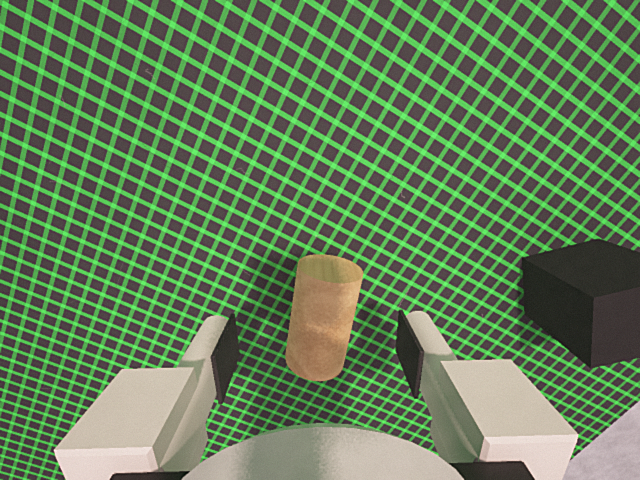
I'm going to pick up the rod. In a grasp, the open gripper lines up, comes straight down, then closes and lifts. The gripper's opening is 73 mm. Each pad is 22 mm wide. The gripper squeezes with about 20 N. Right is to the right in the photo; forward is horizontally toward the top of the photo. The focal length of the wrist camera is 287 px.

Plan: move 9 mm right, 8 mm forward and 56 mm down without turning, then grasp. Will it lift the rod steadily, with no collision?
Yes.

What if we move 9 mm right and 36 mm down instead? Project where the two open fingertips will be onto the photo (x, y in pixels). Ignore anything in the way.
(269, 294) and (395, 291)

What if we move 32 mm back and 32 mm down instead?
(256, 345) and (377, 342)

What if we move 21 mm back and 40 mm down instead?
(257, 321) and (376, 318)

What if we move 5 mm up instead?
(235, 340) and (399, 336)
